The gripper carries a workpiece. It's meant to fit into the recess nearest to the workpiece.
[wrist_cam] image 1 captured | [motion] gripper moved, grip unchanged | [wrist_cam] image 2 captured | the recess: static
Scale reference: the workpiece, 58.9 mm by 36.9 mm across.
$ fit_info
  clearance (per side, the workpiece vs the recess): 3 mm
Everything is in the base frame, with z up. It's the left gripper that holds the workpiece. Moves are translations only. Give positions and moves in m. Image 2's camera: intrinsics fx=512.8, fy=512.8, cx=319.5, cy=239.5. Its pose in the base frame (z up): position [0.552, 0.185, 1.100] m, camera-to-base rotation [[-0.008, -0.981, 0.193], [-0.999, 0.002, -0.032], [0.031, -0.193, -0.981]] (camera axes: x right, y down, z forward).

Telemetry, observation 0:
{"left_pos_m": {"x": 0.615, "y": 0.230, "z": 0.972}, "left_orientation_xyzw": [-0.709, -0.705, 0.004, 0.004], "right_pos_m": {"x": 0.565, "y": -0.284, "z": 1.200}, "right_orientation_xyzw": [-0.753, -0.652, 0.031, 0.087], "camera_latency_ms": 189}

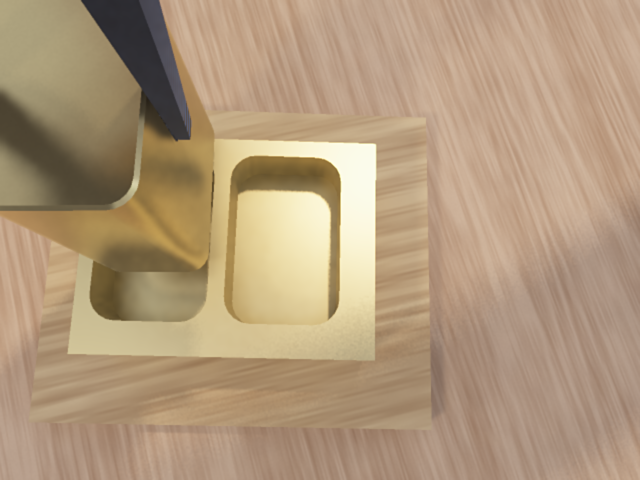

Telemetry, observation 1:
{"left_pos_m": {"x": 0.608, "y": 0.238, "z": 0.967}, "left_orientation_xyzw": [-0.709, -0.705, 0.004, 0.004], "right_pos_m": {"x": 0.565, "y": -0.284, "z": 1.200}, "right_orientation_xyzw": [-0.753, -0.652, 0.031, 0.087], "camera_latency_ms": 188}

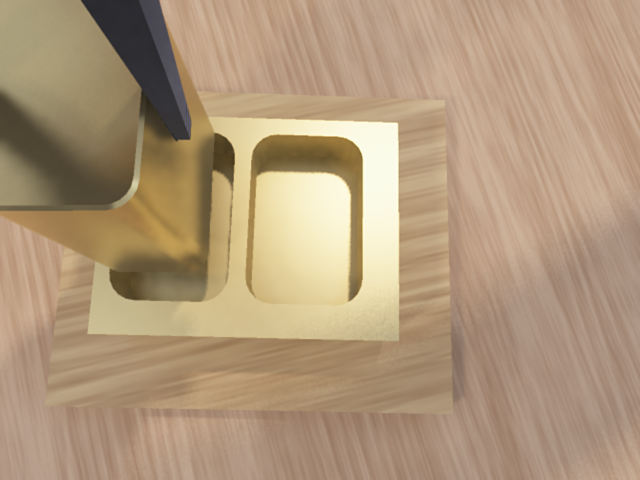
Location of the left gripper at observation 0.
{"x": 0.615, "y": 0.230, "z": 0.972}

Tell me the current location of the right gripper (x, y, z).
{"x": 0.565, "y": -0.284, "z": 1.200}

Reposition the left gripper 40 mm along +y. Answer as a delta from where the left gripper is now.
{"x": 0.000, "y": 0.040, "z": 0.000}
